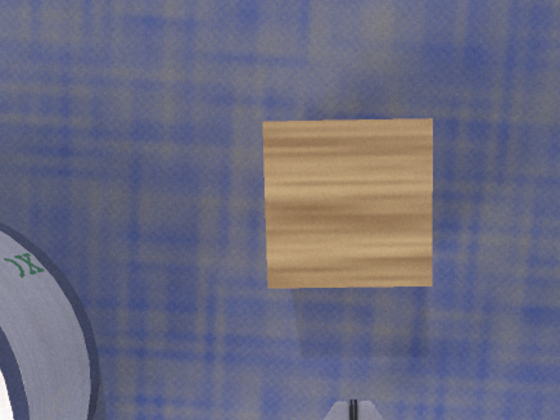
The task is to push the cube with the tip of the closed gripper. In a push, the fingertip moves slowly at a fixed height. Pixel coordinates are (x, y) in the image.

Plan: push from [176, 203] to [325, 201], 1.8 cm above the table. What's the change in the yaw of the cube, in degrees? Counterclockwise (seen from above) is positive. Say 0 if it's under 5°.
0
